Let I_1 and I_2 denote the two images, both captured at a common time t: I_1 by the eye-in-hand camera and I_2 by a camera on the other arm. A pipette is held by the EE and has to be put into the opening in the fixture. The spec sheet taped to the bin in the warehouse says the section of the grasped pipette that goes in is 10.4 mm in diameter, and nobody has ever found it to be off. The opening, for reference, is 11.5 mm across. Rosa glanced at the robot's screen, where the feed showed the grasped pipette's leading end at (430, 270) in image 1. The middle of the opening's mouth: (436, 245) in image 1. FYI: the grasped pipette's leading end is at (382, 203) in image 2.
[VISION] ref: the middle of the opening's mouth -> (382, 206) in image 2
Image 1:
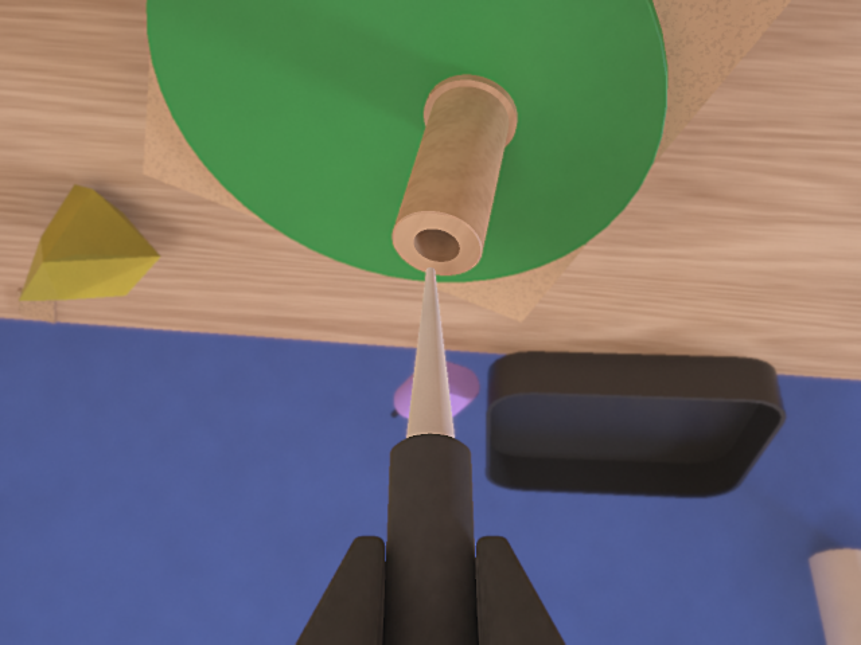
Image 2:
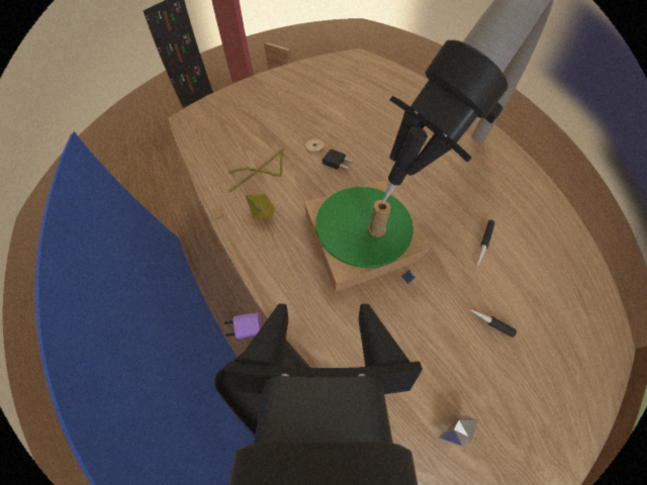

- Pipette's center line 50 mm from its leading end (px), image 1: (430, 459)
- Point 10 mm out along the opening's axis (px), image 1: (428, 276)
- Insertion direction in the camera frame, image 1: [0.19, -0.78, 0.59]
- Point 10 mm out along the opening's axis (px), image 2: (383, 201)
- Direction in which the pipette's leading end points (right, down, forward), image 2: [-0.07, 0.38, 0.92]
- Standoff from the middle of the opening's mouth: 7 mm
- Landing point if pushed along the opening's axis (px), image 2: (381, 206)
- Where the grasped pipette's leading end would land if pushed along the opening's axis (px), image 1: (435, 249)

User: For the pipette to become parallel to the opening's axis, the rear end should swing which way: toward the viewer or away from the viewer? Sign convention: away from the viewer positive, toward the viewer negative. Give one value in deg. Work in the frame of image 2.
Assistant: 6

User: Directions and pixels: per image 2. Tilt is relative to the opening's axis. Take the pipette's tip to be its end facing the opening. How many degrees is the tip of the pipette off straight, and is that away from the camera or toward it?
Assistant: 6°, away from the camera

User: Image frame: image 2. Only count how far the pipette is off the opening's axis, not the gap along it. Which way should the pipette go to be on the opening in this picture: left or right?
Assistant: right

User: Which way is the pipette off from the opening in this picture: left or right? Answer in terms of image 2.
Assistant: left

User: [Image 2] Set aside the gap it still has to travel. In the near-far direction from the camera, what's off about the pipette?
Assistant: It's too near the camera.

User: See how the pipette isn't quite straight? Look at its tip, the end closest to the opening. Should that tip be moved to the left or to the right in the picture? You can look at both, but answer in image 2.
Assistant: Right

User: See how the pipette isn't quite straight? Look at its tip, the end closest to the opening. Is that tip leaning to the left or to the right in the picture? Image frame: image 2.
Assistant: Left
